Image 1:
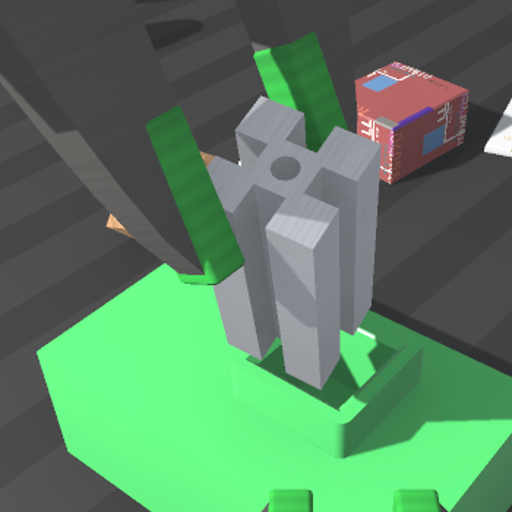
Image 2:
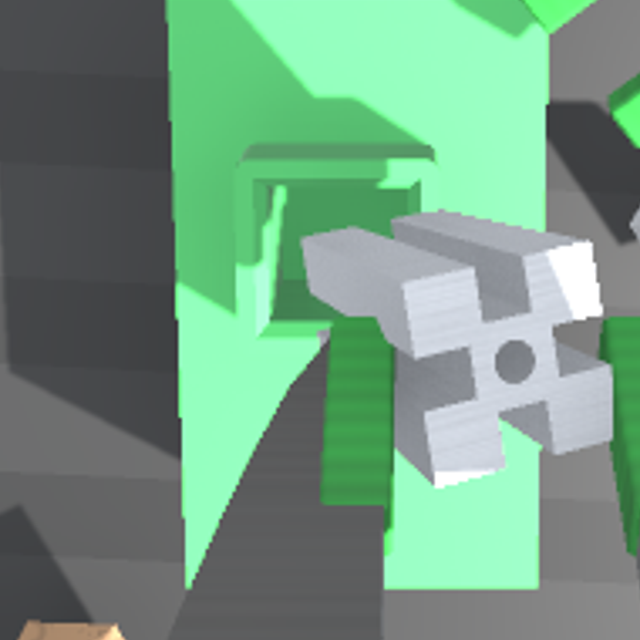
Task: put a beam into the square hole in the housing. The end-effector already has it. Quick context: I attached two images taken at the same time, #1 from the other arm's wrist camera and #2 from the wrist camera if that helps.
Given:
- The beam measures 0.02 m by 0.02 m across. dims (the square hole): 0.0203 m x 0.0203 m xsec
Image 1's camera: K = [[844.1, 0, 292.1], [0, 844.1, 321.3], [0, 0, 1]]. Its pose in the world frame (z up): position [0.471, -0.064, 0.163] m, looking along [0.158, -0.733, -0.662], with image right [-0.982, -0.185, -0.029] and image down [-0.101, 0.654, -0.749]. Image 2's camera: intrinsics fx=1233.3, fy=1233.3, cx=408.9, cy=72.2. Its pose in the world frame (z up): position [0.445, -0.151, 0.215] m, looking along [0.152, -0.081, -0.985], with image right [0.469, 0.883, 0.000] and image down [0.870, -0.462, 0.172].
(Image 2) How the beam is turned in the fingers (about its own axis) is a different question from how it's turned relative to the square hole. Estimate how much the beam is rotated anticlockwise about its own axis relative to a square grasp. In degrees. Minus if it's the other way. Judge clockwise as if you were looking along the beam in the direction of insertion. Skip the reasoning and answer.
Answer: 10

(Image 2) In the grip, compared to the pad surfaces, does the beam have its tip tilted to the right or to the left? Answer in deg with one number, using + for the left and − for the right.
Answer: 17

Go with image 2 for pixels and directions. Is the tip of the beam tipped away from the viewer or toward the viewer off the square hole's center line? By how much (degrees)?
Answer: Away, 14°

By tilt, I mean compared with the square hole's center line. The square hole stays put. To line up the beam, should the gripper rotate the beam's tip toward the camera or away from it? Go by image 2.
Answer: Rotate the tip 14° toward the camera.

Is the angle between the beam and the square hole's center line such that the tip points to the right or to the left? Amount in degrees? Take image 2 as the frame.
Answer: Left, 15°

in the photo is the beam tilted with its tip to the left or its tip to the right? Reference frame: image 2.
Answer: left

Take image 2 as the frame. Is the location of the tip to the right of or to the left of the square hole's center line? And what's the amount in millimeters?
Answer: Right, 7.1 mm

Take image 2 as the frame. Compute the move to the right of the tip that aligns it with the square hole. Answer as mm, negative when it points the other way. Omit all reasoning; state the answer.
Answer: -7.1

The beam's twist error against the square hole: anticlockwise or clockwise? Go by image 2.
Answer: The twist error is anticlockwise.

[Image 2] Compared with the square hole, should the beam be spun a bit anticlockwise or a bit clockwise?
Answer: clockwise

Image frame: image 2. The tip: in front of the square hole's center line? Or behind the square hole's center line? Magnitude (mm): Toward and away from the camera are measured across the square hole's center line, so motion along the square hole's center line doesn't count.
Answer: Behind, 0.5 mm

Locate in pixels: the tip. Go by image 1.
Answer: (300, 324)

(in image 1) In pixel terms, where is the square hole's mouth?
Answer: (327, 351)

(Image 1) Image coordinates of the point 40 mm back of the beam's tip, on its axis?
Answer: (288, 199)

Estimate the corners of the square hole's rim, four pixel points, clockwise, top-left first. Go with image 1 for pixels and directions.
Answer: (257, 357), (318, 305), (397, 344), (338, 402)

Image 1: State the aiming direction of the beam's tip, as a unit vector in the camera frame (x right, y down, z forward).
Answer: [0.05, 0.47, 0.88]

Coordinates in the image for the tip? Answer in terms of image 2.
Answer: (384, 296)

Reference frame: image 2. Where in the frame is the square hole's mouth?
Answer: (337, 259)

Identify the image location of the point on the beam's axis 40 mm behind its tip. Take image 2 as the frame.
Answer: (488, 348)

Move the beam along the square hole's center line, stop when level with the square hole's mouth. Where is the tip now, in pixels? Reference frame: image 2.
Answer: (386, 268)

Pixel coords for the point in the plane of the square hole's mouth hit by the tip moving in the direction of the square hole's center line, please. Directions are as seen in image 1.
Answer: (301, 367)
